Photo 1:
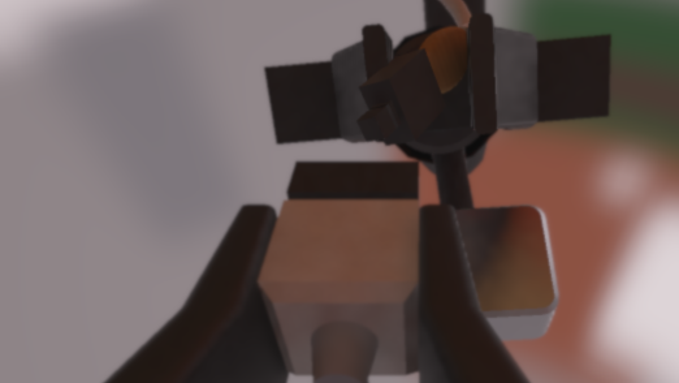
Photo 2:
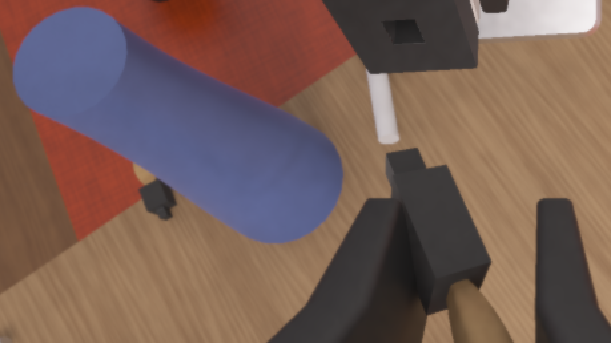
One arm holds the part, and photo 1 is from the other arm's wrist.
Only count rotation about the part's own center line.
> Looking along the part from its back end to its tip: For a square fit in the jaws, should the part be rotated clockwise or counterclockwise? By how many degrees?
Counterclockwise, 18°

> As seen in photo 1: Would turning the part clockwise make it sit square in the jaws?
Yes

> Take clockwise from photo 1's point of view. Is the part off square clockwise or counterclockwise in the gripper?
Counterclockwise
